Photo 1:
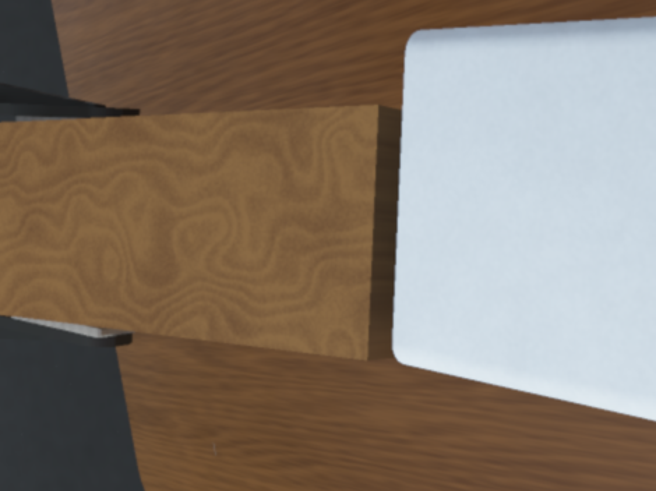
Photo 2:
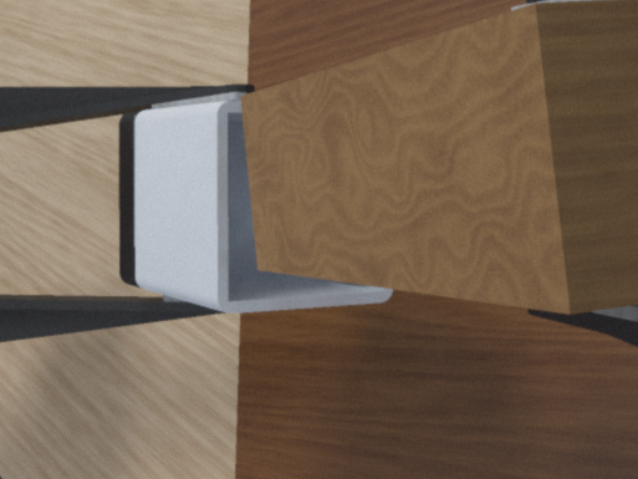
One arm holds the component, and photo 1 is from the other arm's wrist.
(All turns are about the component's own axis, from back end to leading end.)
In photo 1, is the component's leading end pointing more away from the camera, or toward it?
Toward
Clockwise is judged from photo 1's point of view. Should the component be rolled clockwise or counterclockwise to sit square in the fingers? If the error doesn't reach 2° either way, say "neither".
Counterclockwise
